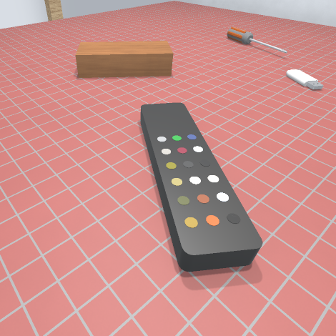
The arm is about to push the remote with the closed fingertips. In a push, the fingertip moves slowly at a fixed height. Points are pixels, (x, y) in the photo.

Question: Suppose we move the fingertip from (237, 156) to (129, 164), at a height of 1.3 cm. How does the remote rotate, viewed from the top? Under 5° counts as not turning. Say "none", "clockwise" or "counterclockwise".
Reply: clockwise
